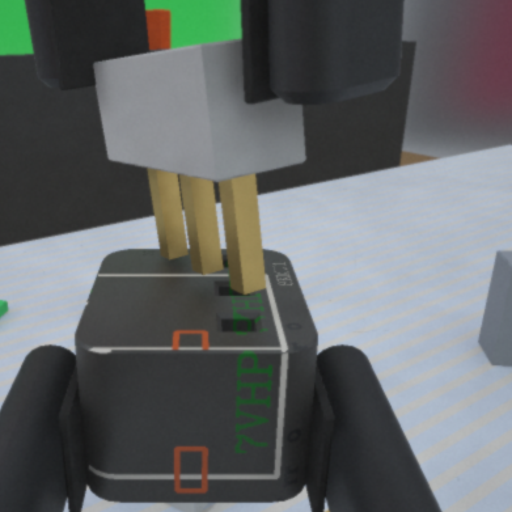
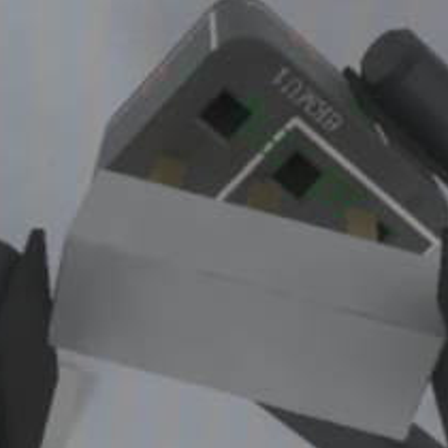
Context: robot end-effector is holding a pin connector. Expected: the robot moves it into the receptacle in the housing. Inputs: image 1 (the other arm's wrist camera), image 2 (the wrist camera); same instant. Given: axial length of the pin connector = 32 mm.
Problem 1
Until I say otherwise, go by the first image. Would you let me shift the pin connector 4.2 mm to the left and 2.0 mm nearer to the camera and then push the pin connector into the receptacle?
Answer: Not yet. That move goes the wrong way. Tilt the pin connector's rear end 8° to the right and 3° nearer to the camera, pivoting on its leading end. Roll it 28° clockwise, as seen from its rear end. Shift the pin connector 4.2 mm to the right and 2.0 mm nearer to the camera. Then guide it straight in.
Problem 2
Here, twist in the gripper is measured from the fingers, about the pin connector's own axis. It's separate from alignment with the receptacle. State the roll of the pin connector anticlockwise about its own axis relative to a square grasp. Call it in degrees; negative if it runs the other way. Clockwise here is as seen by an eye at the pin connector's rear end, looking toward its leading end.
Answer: -14
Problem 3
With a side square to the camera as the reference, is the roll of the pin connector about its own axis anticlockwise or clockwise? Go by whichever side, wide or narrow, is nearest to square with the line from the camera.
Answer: Anticlockwise
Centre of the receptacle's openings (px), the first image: (234, 288)
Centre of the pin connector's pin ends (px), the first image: (207, 269)
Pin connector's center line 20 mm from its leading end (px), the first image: (190, 139)
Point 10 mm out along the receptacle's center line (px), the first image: (235, 225)
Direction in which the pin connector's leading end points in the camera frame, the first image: [0.13, 0.92, 0.36]
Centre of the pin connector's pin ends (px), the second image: (263, 196)
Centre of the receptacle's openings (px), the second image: (297, 177)
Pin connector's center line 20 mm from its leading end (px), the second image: (250, 277)
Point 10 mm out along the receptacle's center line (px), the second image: (305, 209)
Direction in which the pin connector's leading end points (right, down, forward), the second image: [0.11, -0.43, 0.90]
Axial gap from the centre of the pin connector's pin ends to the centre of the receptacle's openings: 2.2 mm
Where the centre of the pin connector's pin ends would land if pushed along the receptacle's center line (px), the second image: (262, 189)
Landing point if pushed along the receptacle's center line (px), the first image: (207, 282)
